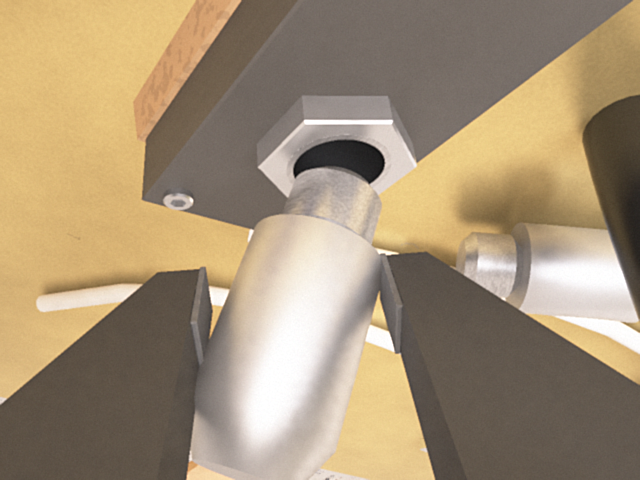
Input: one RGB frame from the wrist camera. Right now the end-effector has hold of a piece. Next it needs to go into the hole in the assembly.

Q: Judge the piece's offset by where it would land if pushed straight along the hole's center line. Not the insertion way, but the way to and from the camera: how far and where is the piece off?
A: 0.8 mm too far from the camera
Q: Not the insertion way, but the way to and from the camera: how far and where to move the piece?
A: 0.8 mm closer to the camera
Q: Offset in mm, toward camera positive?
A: -0.8 mm
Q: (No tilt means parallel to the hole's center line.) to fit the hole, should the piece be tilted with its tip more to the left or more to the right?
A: left
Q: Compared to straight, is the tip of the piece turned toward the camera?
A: No
